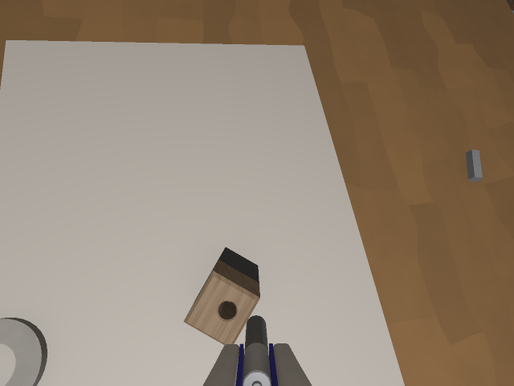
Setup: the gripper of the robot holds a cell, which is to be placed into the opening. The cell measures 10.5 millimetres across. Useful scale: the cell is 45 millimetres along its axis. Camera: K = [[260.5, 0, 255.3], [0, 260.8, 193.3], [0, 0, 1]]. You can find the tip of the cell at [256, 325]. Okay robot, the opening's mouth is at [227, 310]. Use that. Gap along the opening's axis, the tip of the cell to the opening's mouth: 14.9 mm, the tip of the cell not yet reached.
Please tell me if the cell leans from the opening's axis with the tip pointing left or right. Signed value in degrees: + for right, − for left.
0
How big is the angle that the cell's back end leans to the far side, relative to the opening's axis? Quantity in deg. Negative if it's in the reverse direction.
0
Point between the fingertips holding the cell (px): [256, 360]
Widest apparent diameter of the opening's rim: 19 px
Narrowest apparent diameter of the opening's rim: 19 px
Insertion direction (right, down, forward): [-0.01, 0.01, 1.00]
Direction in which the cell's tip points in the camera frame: [-0.01, 0.01, 1.00]
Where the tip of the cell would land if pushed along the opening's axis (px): [255, 312]
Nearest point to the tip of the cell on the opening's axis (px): [224, 323]
